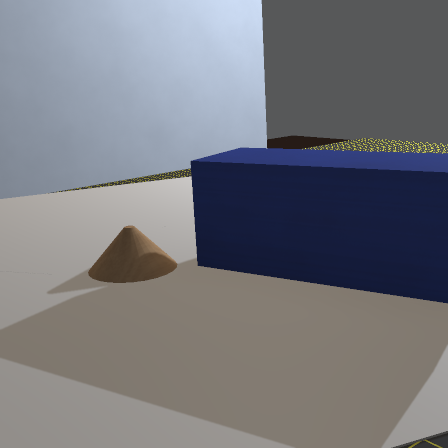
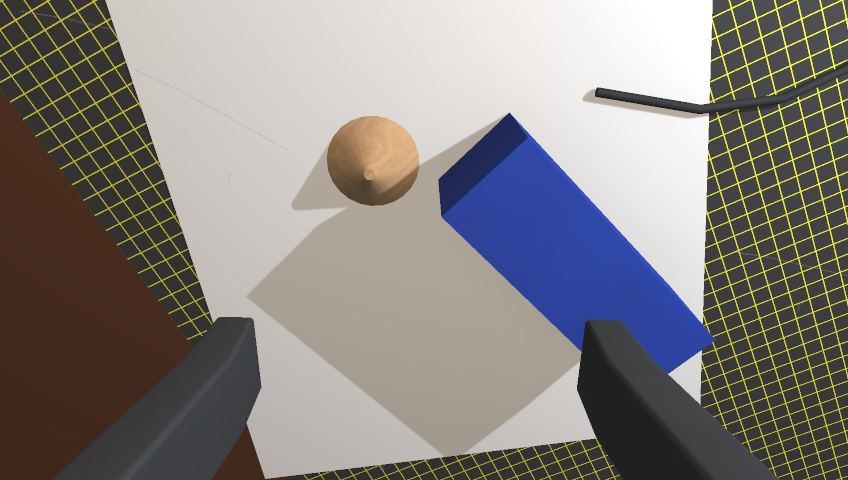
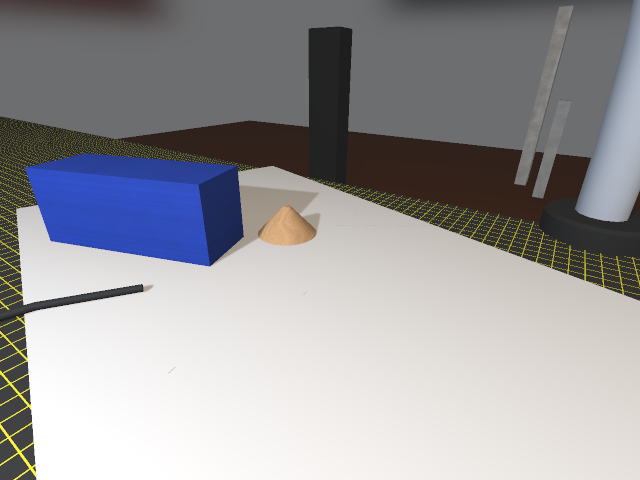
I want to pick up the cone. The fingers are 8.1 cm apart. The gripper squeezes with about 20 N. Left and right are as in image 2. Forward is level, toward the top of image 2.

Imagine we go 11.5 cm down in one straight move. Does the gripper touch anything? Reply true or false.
false
